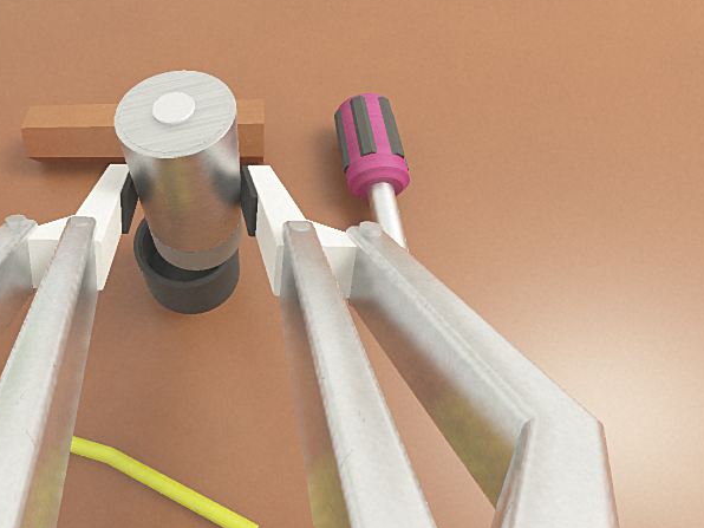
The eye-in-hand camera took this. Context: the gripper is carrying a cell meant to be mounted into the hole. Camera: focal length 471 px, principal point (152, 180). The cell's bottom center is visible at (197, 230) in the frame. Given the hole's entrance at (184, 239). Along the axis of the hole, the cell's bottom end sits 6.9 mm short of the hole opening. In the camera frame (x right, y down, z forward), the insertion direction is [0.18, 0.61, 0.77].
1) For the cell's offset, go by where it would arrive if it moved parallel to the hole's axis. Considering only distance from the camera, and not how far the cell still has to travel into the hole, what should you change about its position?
Move it farther from the camera
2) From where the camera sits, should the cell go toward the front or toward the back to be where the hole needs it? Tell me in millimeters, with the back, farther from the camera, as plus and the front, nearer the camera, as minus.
+1.5 mm
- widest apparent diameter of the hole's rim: 88 px
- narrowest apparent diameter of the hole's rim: 75 px
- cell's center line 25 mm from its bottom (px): (189, 189)
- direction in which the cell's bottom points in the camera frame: [0.18, 0.61, 0.77]
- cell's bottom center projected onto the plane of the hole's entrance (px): (199, 239)
